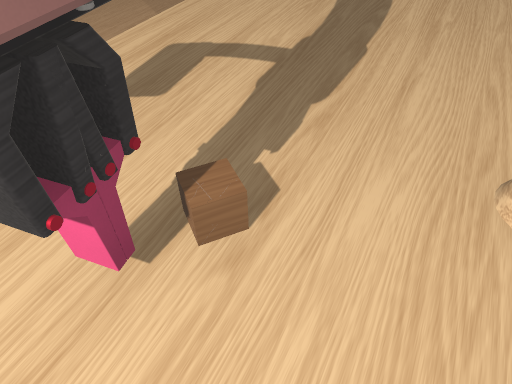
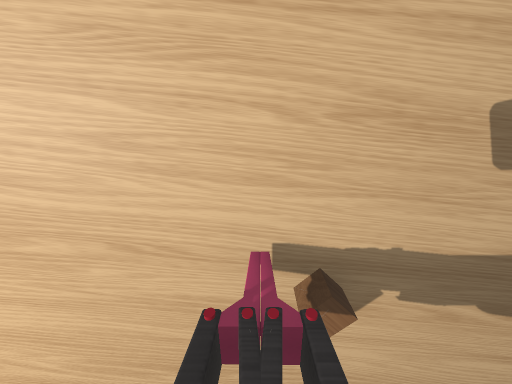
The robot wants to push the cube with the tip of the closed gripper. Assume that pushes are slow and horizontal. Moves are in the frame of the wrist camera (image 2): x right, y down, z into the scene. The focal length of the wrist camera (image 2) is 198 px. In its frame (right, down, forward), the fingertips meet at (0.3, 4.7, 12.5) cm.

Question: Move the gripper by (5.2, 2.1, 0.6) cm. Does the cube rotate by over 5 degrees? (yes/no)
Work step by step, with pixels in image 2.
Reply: The push goes from (260, 266) to (338, 294).
In image 2, it goes mostly right.
The center of mass is at (322, 302).
The push's line passes above the center of mass.
Pushing right, above the center of mass, turns it clockwise.
Answer: yes

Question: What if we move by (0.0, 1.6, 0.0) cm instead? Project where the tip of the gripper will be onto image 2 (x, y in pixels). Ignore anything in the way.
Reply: (260, 291)

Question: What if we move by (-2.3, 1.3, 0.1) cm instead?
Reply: (224, 286)

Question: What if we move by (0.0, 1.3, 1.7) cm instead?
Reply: (259, 275)
